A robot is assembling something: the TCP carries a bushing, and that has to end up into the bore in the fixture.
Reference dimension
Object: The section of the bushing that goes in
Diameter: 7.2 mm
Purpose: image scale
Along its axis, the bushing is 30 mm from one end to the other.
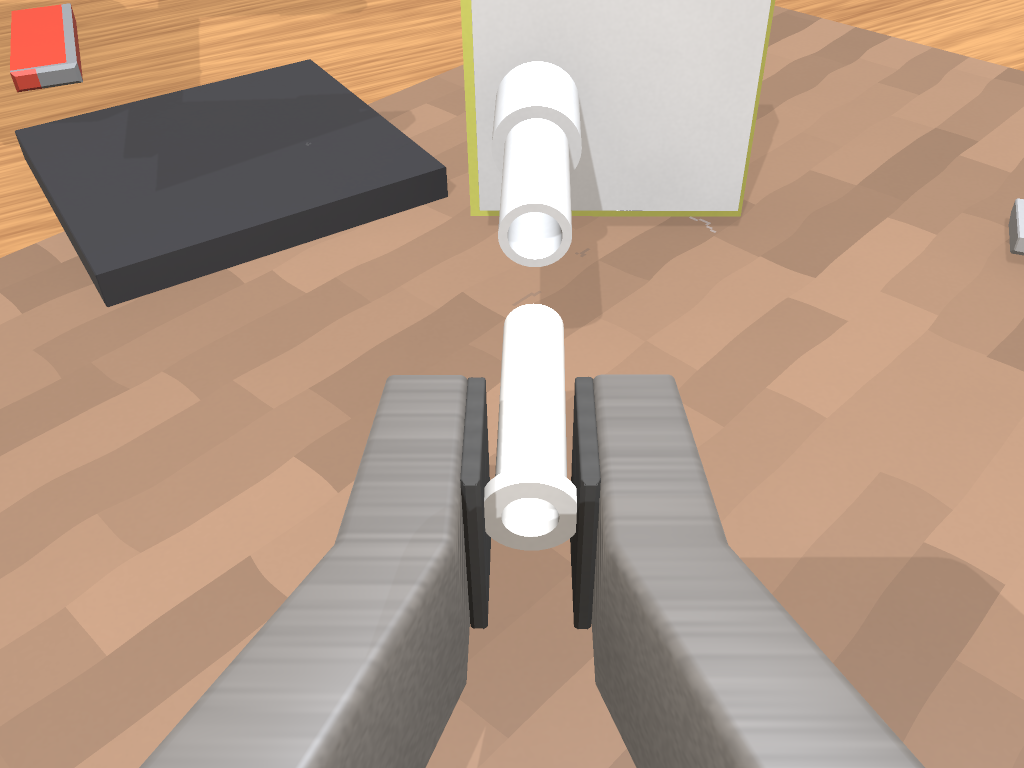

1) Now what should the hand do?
It's lined up and straight, so guide it straight in.
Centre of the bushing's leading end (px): (533, 328)
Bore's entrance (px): (534, 236)
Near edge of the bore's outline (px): (535, 211)
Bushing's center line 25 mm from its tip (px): (531, 480)
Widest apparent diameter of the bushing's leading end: 60 px
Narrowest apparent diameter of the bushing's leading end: 48 px
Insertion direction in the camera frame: [0.03, -0.65, 0.76]
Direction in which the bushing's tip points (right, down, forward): [0.03, -0.65, 0.76]
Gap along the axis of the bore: 20.8 mm
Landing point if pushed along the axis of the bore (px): (535, 235)
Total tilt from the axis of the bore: 0 deg
